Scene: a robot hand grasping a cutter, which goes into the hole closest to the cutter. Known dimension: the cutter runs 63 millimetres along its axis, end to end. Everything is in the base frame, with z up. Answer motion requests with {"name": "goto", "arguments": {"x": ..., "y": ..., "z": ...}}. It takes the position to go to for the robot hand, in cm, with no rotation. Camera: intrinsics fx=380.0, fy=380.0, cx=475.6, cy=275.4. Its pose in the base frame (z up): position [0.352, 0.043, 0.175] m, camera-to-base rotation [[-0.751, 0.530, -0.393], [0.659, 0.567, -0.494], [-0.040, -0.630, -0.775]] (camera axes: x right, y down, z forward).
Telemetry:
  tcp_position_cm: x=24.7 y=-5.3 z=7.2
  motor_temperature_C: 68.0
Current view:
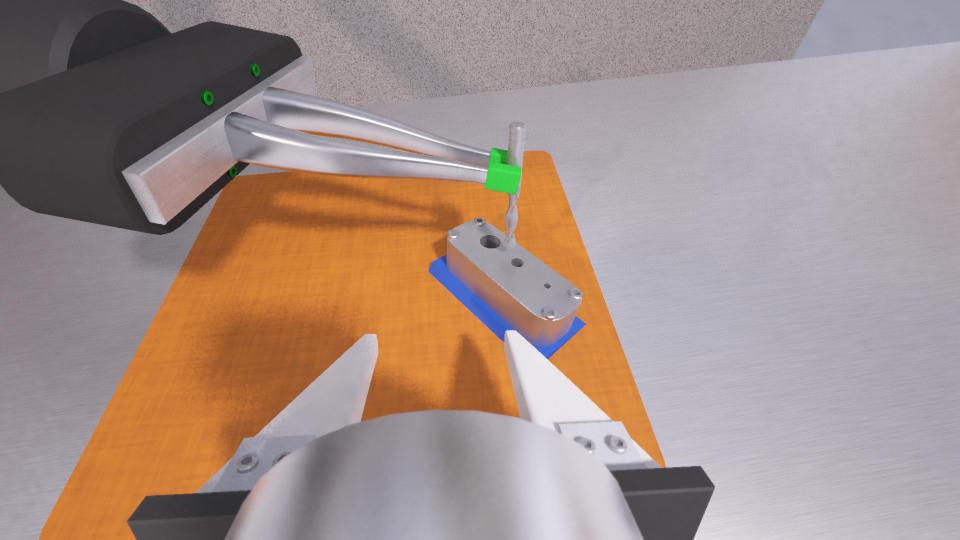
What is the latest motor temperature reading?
68.0 C
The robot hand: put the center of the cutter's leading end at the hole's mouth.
{"name": "goto", "arguments": {"x": 24.7, "y": -4.7, "z": 6.4}}
